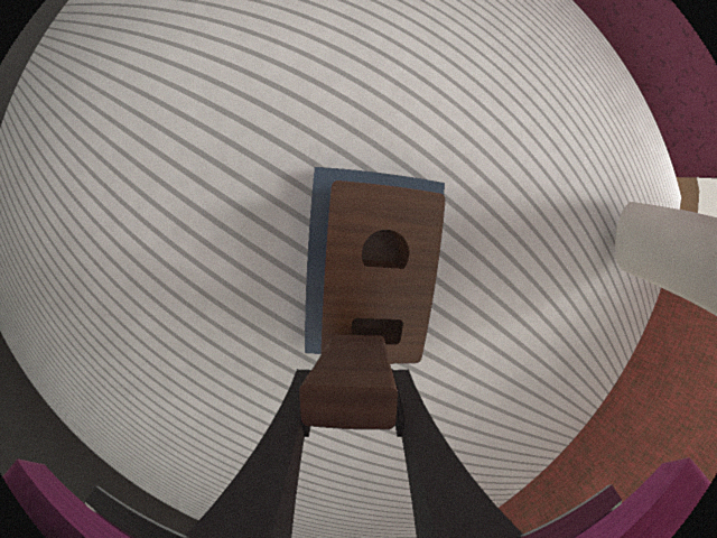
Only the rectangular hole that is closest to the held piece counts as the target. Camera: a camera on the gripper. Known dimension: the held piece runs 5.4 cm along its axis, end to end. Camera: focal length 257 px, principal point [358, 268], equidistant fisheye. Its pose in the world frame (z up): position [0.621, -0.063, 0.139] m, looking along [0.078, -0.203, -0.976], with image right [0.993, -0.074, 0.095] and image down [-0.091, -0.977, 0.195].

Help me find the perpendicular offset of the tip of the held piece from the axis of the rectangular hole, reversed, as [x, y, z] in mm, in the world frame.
[9.7, 3.2, 0.0]

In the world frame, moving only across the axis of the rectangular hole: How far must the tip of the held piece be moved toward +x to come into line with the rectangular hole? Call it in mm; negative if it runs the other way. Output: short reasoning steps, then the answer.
Move to the right ≈ 10.1 mm, along [0.98, 0.18, 0.00]
Move further from the camera ≈ -1.4 mm, along [0.18, -0.98, 0.00]
x: 10.1 × 0.98 + -1.4 × 0.18 = 9.6 mm
Answer: 9.6

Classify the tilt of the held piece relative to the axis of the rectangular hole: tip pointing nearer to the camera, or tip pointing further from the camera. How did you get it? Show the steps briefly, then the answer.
Tip at [357, 348]
50 mm back along its center line: [348, 402]
If it were straight, that would be at [375, 435]
The difference has a component of 34.6 px nearer to the camera
At about 2.68 px/mm, that's 34.6 / 2.68 = 12.9 mm
Its back end leans asin(12.9 / 50) = 15° that way, so its tip points further from the camera
Answer: Further

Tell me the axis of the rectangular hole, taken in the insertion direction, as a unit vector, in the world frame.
[0.00, 0.00, -1.00]

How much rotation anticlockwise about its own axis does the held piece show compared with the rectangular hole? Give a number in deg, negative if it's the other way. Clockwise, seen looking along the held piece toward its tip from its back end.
4

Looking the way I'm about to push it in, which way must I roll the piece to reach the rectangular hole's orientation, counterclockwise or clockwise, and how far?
Clockwise, 4°.

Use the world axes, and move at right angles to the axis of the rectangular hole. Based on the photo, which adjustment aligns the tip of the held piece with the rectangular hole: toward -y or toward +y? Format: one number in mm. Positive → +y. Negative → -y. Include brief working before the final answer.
Move to the right ≈ 10.1 mm, along [0.98, 0.18, 0.00]
Move further from the camera ≈ -1.4 mm, along [0.18, -0.98, 0.00]
y: 10.1 × 0.18 + -1.4 × -0.98 = 3.2 mm
Answer: 3.2

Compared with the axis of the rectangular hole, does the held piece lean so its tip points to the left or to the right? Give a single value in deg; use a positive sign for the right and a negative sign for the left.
4

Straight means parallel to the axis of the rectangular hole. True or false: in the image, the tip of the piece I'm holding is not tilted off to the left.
True

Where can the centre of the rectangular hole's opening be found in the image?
[377, 331]

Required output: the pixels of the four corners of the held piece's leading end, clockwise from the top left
[331, 334], [384, 335], [383, 361], [331, 360]

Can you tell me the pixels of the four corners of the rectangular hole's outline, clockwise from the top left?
[352, 317], [404, 319], [400, 344], [349, 343]

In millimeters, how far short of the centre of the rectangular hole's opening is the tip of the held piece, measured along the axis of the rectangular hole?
7.6 mm

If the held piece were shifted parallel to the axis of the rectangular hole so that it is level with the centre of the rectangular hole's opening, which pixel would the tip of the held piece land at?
[356, 340]
